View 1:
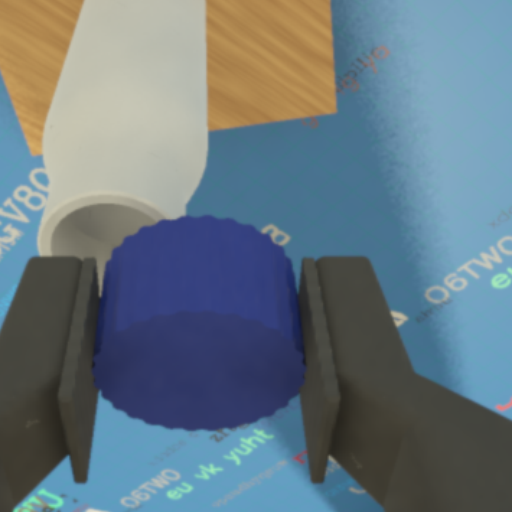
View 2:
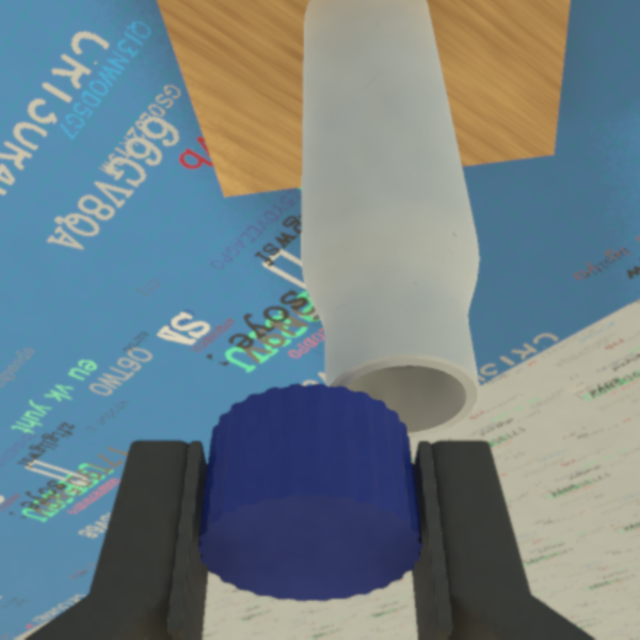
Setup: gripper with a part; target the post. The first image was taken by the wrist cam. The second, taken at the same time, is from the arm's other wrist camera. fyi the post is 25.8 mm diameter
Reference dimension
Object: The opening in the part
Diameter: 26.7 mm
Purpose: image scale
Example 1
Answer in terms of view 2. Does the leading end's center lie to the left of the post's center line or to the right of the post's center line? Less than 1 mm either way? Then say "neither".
Left
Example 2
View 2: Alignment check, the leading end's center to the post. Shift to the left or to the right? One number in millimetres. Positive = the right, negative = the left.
15
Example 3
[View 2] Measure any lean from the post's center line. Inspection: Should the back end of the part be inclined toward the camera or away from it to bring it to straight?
The back end should be inclined 5.5° away from the camera.
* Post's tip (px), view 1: [110, 250]
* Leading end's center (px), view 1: [199, 282]
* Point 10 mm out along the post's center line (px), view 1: [105, 291]
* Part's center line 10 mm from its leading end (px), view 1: [199, 332]
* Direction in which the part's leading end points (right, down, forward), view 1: [0.00, -0.68, 0.73]
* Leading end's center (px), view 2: [310, 446]
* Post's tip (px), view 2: [402, 401]
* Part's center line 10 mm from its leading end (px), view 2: [310, 502]
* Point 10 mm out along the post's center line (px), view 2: [407, 455]
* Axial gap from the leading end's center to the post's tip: 8 mm
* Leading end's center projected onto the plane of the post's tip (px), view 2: [310, 402]
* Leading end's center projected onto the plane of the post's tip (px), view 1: [199, 249]
